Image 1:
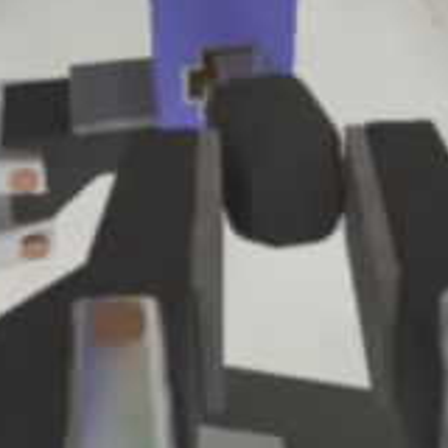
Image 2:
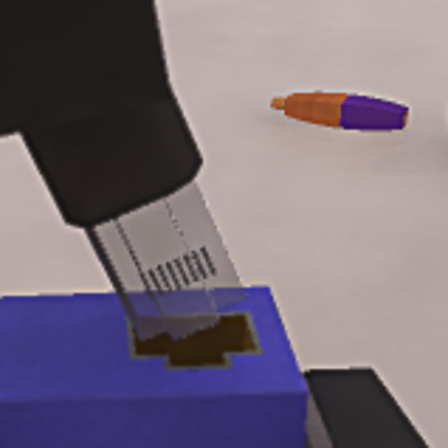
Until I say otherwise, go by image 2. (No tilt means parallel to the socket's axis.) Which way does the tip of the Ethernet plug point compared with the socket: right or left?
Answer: Right

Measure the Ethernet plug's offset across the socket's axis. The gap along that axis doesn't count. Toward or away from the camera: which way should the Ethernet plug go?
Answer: Toward the camera

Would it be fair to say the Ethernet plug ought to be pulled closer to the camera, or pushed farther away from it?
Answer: pulled

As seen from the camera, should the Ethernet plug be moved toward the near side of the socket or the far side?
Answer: near
